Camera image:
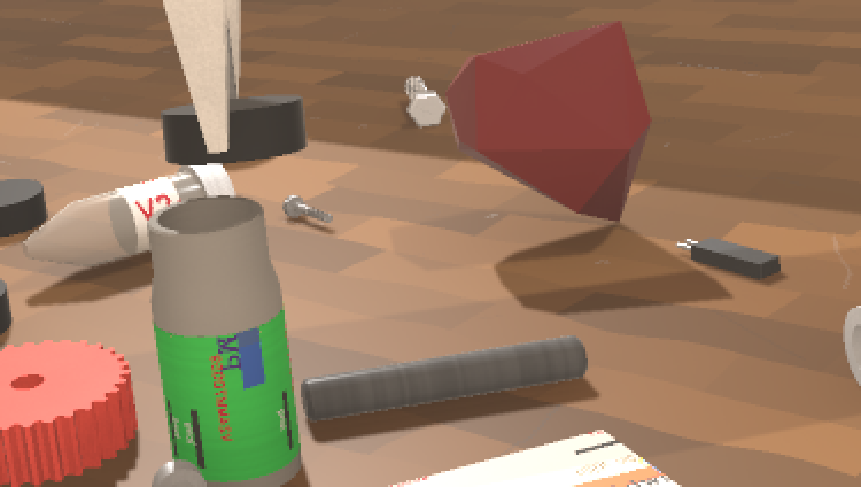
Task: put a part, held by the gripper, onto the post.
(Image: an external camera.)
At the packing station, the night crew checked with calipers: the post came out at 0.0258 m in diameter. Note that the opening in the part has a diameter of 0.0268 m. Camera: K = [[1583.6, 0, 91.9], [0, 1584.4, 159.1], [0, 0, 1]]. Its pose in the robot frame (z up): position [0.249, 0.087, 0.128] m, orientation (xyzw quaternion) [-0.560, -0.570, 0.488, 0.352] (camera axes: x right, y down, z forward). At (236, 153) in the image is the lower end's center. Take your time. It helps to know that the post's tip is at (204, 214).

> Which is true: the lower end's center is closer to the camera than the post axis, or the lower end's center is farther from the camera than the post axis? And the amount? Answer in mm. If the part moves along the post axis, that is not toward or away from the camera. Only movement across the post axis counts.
11 mm farther
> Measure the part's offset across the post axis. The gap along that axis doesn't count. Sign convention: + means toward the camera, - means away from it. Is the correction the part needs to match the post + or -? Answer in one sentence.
The correction is +.
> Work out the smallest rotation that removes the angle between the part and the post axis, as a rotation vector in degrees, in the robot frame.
[0, 10, 0]
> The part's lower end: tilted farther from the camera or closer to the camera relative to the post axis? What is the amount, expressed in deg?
10° closer
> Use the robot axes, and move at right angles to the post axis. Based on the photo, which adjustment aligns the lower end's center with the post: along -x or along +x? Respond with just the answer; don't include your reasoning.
+x
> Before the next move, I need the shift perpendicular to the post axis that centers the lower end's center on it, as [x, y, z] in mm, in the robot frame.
[11.7, -7.7, 0.0]
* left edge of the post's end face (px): (149, 221)
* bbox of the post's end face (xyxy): [149, 195, 260, 234]
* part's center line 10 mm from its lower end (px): (231, 109)
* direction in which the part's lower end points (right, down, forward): [0.12, 0.99, 0.11]
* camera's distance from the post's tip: 34.9 cm
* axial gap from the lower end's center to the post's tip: 10 mm
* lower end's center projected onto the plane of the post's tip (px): (241, 194)
